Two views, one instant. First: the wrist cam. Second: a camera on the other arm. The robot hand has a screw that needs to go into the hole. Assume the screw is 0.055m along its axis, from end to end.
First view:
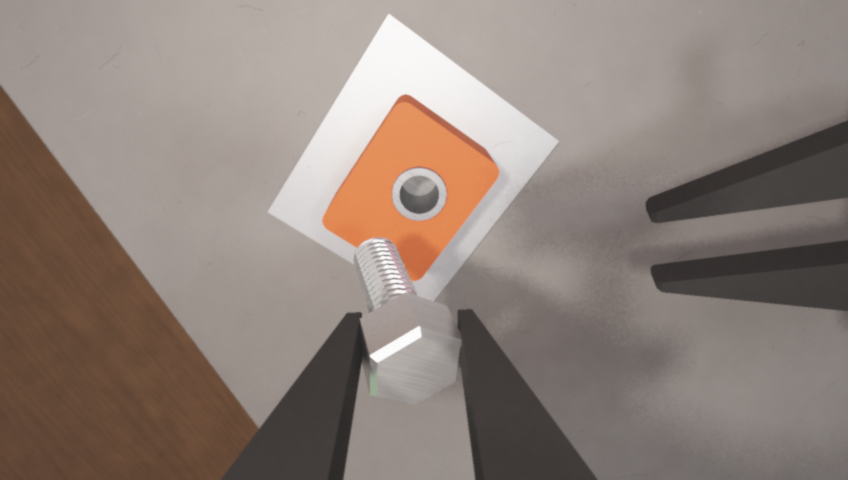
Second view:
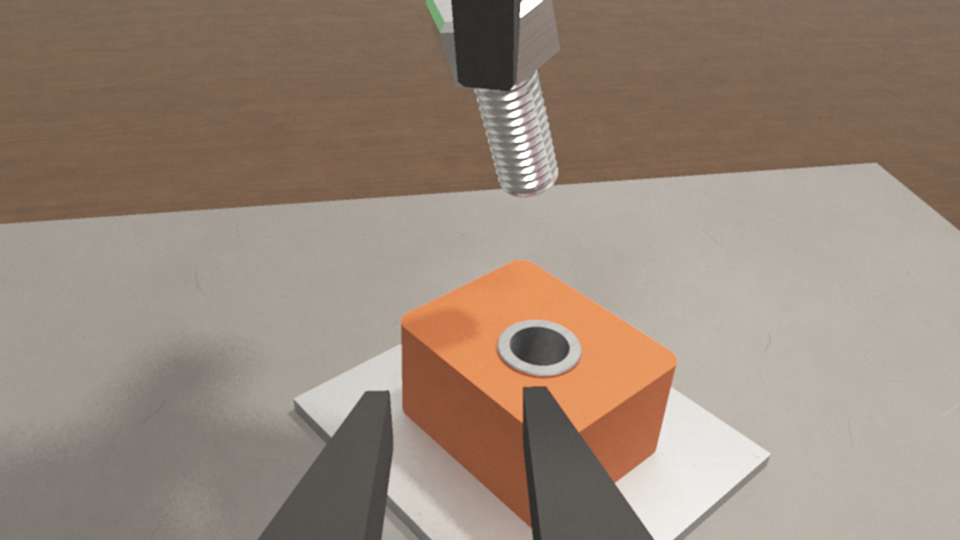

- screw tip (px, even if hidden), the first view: (375, 255)
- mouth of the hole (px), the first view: (419, 194)
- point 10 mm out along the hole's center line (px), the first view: (419, 201)
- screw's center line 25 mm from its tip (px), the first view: (391, 300)
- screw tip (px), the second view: (529, 178)
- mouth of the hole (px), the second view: (539, 345)
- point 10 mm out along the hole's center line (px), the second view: (542, 317)
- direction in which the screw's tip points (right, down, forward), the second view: [0.22, 0.66, 0.72]
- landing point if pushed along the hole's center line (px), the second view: (517, 306)
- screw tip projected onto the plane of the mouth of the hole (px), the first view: (382, 216)
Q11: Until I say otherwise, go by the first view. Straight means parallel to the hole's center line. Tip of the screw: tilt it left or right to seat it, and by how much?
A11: Right by 16.5°
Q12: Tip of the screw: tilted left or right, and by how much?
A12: Left by 16.5°
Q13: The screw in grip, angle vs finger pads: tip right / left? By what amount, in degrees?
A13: 15.1° left
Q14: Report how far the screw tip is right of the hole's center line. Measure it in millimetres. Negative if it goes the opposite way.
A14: -14.5
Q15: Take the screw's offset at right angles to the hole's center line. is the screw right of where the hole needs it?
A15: no
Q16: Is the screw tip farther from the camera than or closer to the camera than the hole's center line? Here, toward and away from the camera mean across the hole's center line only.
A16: farther
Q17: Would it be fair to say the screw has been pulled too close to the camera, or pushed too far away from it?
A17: pushed
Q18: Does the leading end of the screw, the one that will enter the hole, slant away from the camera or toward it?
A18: toward
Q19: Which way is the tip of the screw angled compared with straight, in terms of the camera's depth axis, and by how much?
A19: Toward the camera, 10.3°
